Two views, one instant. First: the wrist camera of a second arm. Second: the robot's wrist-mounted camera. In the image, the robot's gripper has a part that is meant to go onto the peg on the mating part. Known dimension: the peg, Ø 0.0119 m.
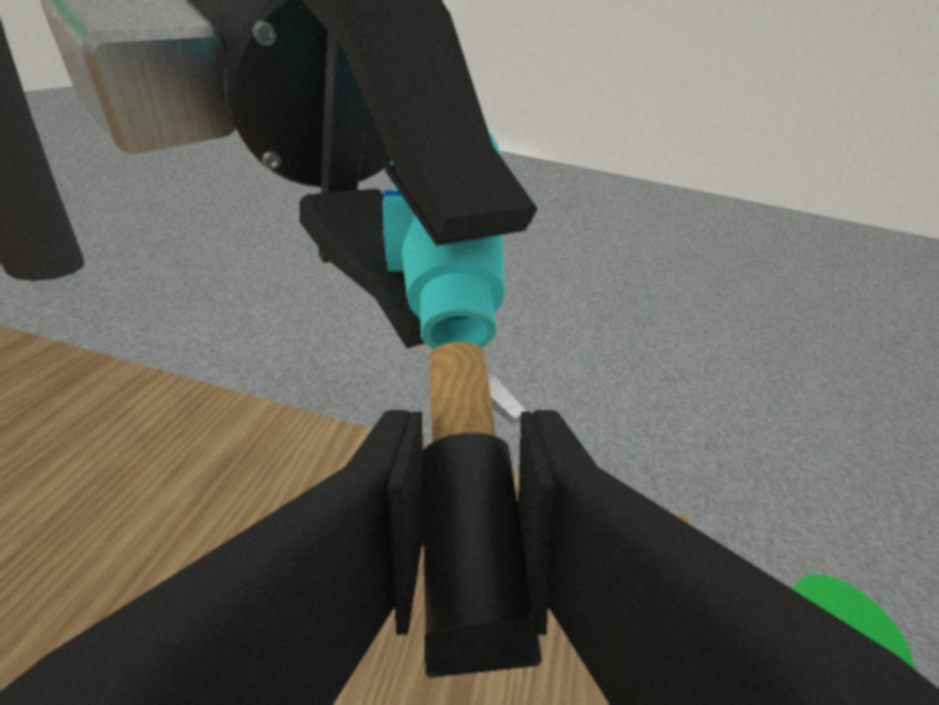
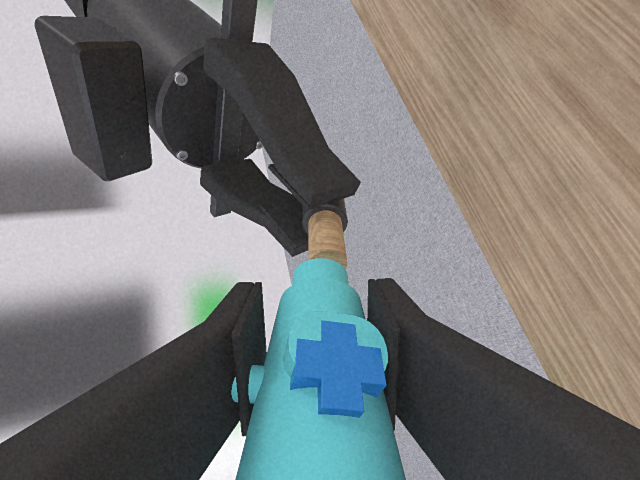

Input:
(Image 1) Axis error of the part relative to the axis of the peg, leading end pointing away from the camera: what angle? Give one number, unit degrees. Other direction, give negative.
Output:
1
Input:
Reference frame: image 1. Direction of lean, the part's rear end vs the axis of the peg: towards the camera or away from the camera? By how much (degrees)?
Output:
Towards, 1 deg
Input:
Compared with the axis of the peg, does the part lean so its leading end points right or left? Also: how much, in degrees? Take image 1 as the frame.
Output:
Left, 1 deg
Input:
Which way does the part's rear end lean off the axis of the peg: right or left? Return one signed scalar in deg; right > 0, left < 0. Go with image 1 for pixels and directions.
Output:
1
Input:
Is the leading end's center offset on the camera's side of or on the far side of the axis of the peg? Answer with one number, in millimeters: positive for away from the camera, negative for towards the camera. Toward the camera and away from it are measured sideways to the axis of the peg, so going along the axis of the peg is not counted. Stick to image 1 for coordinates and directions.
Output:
-2.3
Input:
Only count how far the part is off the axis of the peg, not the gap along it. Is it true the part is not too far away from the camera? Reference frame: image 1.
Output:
Yes
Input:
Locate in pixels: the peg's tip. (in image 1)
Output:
(457, 359)
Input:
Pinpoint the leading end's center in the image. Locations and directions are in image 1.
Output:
(458, 333)
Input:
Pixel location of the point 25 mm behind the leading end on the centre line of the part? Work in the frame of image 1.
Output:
(452, 250)
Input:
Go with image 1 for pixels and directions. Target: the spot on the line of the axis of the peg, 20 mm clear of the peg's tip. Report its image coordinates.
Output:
(451, 288)
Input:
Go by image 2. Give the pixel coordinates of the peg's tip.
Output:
(327, 265)
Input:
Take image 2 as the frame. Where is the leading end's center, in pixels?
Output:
(320, 277)
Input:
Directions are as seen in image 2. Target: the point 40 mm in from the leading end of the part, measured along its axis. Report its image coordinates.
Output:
(320, 433)
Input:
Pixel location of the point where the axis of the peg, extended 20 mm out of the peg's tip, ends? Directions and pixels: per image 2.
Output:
(331, 321)
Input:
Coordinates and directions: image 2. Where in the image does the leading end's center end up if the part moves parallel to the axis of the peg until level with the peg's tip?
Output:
(319, 265)
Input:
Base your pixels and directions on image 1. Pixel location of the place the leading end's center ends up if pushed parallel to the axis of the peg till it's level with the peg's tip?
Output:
(460, 352)
